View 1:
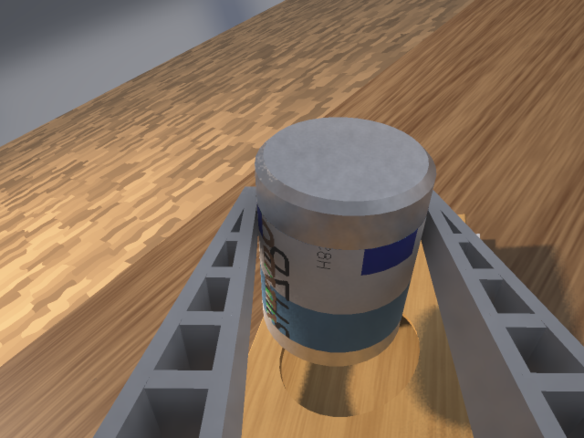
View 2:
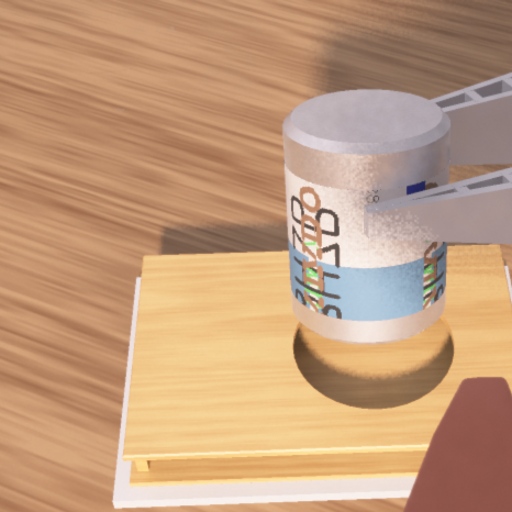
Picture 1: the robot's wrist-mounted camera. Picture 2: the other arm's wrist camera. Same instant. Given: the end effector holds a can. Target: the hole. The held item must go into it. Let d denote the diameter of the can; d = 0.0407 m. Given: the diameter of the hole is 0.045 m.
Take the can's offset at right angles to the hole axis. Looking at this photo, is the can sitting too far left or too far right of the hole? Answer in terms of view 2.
It's sitting too far left.
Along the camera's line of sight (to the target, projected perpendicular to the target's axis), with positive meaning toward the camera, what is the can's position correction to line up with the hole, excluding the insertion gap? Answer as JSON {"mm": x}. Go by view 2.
{"mm": -1.3}
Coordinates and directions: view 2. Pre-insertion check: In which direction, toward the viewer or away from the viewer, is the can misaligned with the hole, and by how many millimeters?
Toward the viewer, 1.3 mm
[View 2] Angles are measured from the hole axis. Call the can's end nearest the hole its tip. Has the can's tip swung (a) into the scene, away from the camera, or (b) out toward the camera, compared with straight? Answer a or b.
b
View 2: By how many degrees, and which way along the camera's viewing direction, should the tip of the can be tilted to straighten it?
18° away from the camera
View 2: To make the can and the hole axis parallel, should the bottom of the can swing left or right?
left
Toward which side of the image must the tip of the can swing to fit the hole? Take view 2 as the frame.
Left
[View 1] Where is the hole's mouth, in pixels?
[346, 349]
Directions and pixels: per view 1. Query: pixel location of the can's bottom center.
[330, 310]
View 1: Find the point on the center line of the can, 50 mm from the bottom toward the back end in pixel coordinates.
[343, 168]
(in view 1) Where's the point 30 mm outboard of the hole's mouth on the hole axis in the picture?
[321, 282]
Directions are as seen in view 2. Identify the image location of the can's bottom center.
[368, 308]
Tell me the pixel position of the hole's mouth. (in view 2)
[373, 344]
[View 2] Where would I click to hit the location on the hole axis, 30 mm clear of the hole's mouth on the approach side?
[375, 269]
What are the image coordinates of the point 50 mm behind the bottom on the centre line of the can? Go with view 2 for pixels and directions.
[366, 130]
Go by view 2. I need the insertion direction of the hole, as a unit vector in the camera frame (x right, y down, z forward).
[0.00, 0.65, 0.76]
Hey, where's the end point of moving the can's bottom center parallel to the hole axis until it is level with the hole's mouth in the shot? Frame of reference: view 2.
[367, 347]
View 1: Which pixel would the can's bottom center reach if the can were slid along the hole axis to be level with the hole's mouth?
[344, 345]
